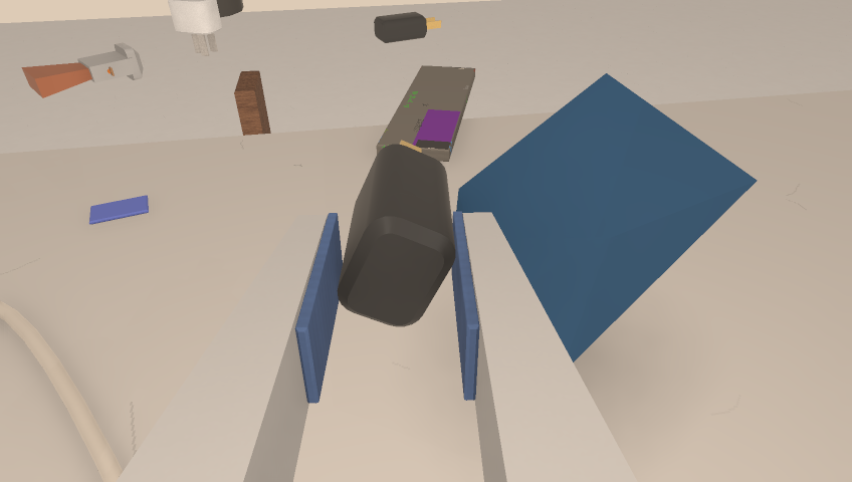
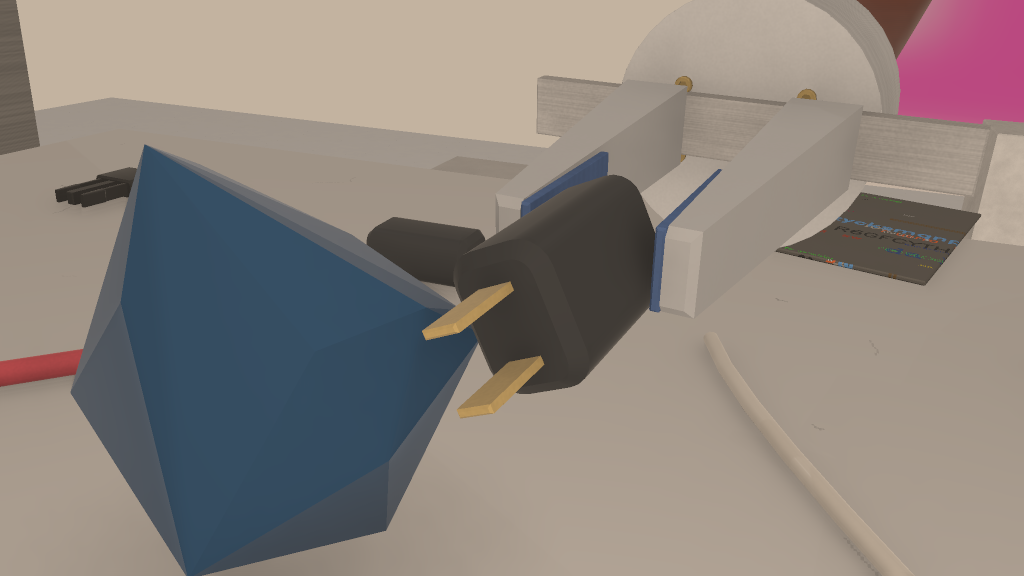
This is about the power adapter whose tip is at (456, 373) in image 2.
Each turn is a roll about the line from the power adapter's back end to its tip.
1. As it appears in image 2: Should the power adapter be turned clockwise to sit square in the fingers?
Yes
